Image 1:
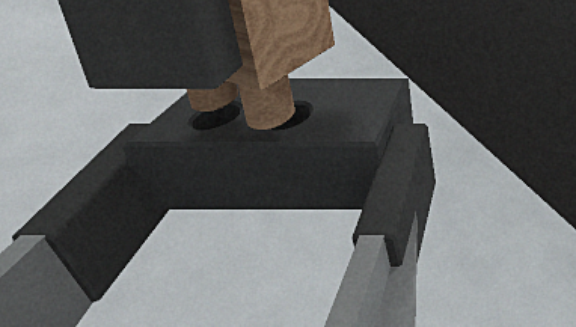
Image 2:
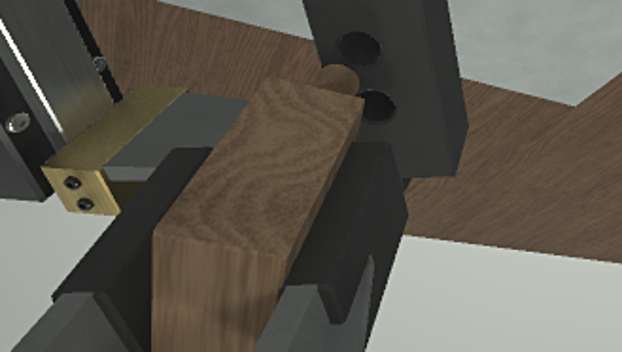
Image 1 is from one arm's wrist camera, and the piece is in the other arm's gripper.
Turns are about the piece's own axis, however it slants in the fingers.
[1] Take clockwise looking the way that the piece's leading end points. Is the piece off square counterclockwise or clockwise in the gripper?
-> clockwise

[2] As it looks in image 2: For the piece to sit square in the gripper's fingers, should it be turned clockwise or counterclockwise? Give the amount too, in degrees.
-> counterclockwise, 20.5°

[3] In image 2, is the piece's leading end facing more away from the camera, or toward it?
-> away

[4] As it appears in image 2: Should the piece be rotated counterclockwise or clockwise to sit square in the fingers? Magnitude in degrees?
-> counterclockwise, 20.5°

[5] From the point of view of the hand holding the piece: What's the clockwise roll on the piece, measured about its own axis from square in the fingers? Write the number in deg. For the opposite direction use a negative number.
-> 20.5
